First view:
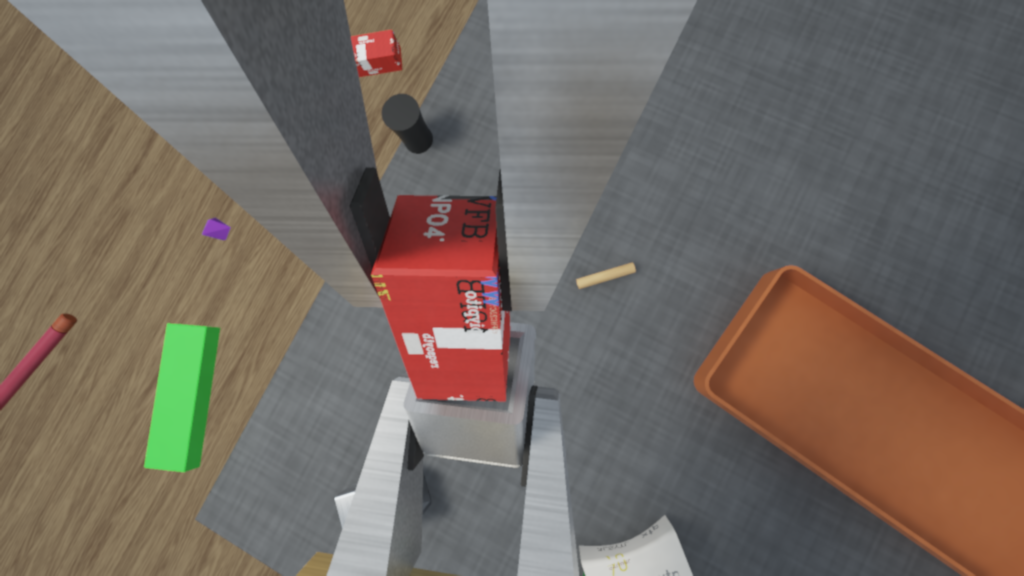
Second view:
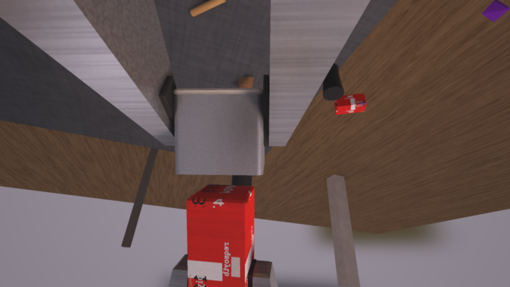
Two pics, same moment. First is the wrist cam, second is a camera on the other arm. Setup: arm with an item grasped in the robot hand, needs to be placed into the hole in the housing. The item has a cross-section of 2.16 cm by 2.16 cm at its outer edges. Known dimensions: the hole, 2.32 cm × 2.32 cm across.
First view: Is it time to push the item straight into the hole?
Not yet. Turn the item 6 deg clockwise, as seen from its rear end. Shift the item 2 mm right and 5 mm to the far side. Then slide it straight in.
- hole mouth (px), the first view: (472, 364)
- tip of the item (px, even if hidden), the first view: (466, 363)
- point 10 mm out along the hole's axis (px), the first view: (469, 344)
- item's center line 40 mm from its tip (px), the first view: (446, 252)
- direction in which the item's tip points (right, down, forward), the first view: [0.03, 0.65, 0.76]
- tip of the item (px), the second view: (223, 191)
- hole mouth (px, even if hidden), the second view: (225, 167)
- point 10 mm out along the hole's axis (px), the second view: (225, 190)
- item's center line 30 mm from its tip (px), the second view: (224, 263)
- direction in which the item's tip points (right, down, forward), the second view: [0.00, -1.00, -0.07]
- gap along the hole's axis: 9 mm
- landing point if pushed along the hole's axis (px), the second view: (223, 169)
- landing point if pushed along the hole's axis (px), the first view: (469, 380)
